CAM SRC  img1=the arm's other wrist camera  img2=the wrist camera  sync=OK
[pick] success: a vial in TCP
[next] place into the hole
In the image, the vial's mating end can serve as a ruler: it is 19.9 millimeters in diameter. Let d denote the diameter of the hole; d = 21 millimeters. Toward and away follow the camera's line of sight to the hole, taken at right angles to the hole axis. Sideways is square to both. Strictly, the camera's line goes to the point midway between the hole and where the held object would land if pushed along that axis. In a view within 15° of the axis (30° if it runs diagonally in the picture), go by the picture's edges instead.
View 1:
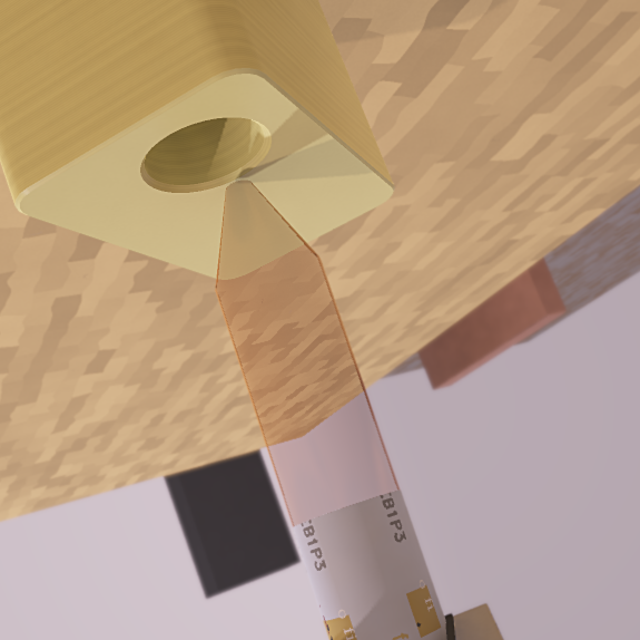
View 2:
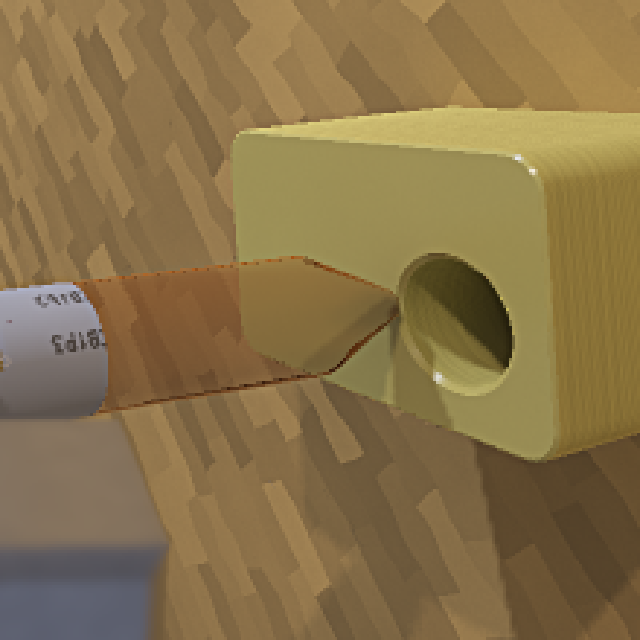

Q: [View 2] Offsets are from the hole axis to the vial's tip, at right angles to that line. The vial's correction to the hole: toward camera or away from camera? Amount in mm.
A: Toward camera, 10.3 mm.
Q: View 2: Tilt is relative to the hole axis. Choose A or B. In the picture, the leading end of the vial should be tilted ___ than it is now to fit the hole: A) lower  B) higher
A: B
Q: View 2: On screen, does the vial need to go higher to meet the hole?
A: No
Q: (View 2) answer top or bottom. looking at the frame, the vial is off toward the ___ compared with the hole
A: top
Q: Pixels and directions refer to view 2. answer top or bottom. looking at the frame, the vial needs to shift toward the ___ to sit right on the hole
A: bottom
